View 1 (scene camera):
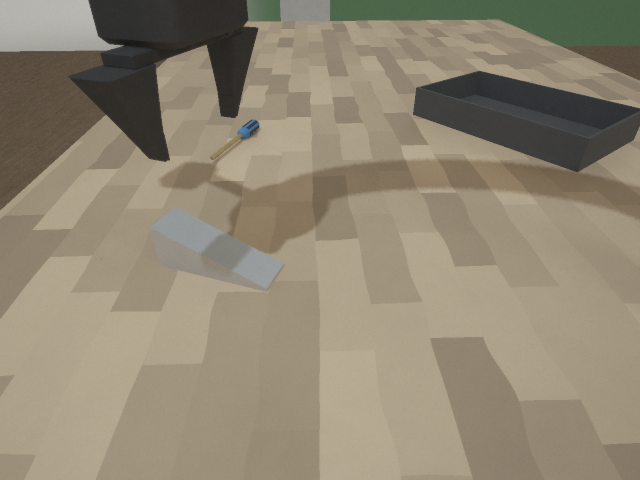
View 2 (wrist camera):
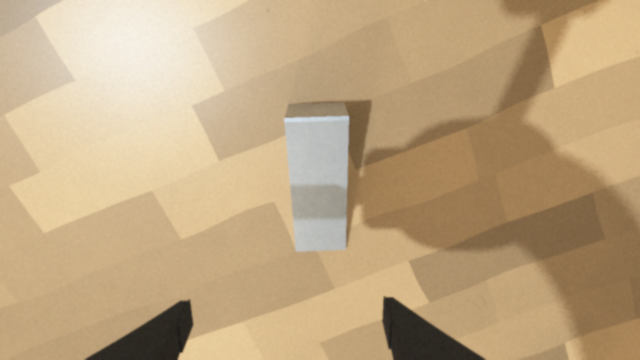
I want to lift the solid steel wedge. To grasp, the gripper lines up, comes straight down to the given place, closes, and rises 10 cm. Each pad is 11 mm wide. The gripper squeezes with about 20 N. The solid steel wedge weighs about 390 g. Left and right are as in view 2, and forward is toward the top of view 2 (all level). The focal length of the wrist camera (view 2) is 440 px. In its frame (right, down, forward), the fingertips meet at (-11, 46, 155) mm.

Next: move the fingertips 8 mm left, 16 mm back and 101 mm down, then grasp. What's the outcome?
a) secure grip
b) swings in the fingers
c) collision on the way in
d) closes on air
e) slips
c
